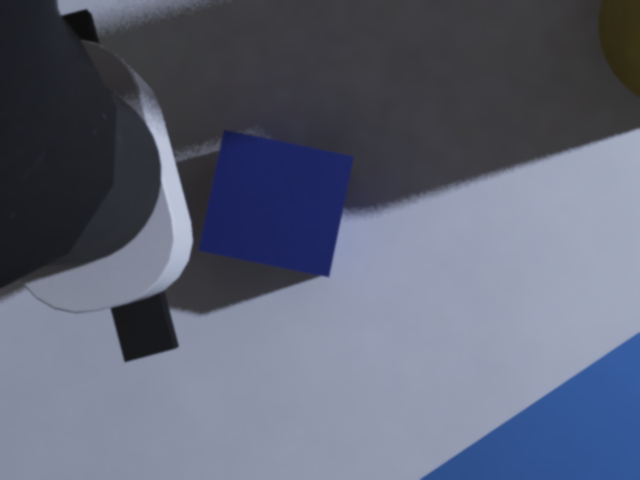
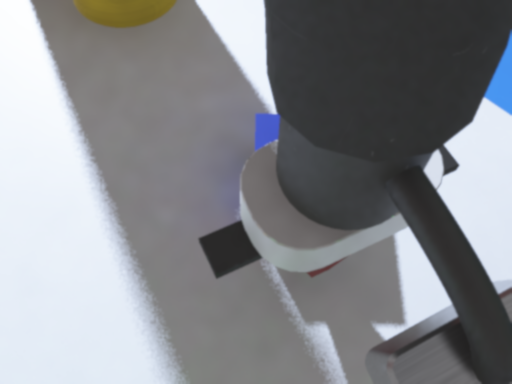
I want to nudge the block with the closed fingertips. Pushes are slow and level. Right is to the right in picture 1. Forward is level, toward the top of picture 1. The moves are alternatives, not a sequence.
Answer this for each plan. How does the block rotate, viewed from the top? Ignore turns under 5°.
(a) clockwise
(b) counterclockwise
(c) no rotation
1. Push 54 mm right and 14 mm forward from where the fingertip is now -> a
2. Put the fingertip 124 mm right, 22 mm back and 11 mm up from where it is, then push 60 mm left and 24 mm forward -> b
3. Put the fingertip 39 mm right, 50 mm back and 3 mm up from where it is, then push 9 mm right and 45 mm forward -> a
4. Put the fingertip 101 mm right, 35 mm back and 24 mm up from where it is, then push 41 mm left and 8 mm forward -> a
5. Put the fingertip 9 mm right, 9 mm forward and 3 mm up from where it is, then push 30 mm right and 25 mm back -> b
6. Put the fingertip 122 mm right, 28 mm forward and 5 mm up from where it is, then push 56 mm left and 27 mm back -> b
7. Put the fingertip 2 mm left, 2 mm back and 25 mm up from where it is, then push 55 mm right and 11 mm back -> b
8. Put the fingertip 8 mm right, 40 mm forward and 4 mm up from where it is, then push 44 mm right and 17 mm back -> a
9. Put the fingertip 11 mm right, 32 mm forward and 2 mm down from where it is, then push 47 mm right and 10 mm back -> a
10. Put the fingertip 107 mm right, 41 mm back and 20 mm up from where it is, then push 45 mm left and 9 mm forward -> a
